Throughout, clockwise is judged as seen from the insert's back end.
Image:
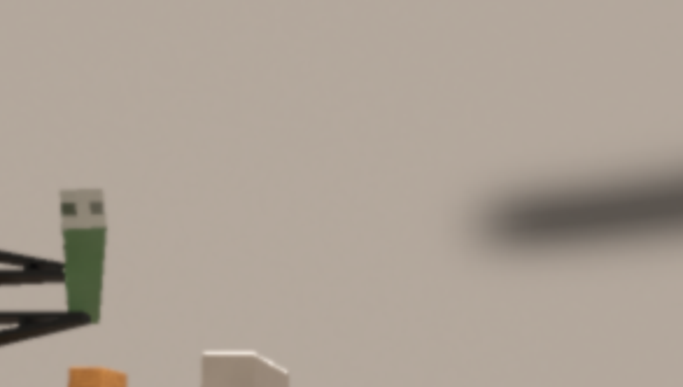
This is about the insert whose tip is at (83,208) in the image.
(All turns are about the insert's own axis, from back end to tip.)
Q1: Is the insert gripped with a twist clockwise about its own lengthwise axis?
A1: yes
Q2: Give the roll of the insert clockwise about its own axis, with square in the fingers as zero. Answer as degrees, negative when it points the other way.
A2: 9.3
